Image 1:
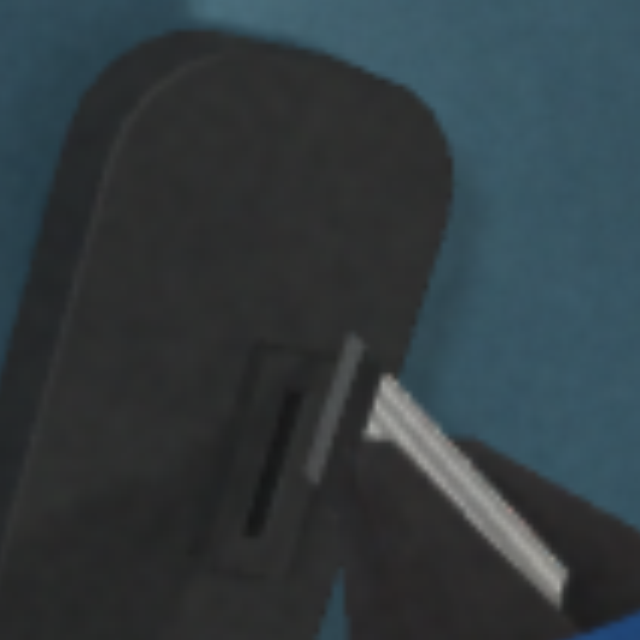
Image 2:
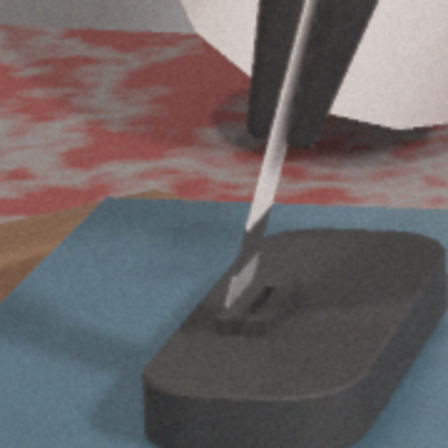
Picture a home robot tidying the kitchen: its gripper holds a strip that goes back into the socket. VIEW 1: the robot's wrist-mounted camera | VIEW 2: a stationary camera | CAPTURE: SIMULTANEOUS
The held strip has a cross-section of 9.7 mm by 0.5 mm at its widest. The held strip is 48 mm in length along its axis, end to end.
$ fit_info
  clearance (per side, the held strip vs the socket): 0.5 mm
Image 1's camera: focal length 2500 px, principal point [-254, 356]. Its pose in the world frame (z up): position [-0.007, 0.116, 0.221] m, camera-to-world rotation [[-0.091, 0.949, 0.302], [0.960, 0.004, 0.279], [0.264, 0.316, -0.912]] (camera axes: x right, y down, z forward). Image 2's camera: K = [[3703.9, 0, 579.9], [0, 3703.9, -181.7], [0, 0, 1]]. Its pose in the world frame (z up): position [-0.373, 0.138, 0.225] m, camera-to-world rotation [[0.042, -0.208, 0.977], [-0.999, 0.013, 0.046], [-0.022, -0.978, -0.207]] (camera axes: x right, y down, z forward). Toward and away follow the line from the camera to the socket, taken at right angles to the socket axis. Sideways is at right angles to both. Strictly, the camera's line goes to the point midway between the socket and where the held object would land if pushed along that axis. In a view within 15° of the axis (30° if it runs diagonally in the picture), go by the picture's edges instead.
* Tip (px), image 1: [329, 403]
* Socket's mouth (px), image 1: [276, 466]
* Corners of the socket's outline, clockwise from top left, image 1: [289, 392], [307, 394], [263, 539], [245, 536]
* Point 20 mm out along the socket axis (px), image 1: [425, 582]
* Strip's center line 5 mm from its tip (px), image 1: [345, 424]
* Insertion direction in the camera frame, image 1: [-0.26, -0.32, 0.91]
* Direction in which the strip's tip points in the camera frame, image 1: [0.02, -0.25, 0.97]
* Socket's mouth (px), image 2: [259, 297]
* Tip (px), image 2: [238, 292]
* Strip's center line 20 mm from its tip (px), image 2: [279, 140]
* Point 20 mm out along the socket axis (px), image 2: [253, 138]
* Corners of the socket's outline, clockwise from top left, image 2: [266, 283], [277, 283], [253, 313], [242, 312]
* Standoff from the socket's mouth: 2.6 mm
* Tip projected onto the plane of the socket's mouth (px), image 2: [239, 313]
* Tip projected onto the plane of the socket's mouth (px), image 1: [311, 391]
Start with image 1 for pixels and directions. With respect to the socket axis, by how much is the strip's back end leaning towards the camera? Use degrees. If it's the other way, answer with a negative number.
16
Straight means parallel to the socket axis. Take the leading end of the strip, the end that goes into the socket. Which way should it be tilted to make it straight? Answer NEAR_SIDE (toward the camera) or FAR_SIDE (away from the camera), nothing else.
NEAR_SIDE
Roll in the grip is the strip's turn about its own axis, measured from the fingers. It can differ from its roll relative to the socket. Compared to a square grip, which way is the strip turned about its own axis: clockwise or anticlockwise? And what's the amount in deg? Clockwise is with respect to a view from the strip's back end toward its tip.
14° clockwise
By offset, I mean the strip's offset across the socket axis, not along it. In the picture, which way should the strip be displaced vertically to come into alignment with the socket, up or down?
Down
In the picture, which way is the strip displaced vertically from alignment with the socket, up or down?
Up
